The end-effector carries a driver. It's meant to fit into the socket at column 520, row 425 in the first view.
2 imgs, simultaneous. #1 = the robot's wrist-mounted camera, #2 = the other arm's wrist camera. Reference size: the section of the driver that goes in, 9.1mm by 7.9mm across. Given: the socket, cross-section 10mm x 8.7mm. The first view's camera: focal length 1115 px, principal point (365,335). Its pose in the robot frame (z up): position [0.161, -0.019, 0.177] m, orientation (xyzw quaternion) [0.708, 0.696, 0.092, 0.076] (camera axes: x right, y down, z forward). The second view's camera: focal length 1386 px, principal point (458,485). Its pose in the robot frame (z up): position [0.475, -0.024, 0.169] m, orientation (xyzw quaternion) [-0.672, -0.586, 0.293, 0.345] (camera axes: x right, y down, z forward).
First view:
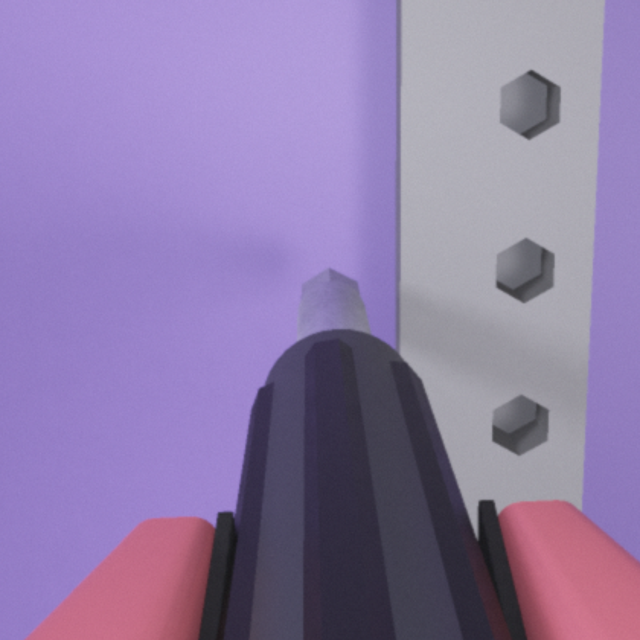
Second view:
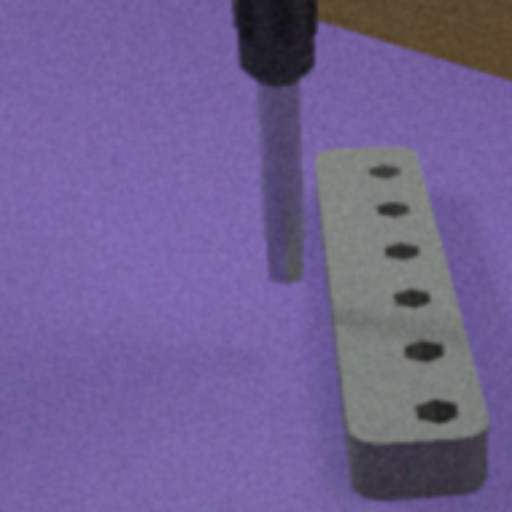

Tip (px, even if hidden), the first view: (330,298)
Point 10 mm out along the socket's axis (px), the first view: (531,447)
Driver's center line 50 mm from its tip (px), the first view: (340,409)
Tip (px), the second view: (285,276)
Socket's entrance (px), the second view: (424,351)
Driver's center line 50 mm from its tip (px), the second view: (276,58)
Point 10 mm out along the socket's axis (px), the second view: (424,311)
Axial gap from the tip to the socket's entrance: 8.4 mm
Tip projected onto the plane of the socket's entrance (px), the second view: (287,309)
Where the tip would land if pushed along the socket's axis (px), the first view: (330,286)

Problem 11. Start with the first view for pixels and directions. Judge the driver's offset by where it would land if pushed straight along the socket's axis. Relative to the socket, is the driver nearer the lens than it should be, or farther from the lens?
Nearer

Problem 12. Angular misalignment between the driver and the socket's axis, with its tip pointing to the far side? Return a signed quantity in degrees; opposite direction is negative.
-1

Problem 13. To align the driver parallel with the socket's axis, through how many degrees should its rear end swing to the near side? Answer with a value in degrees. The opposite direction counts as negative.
+1

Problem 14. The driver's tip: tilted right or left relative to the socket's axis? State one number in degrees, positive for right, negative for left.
-1

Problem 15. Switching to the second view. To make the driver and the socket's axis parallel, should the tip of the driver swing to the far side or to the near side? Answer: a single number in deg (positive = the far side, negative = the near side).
-1

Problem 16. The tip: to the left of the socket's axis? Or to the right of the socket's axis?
Left
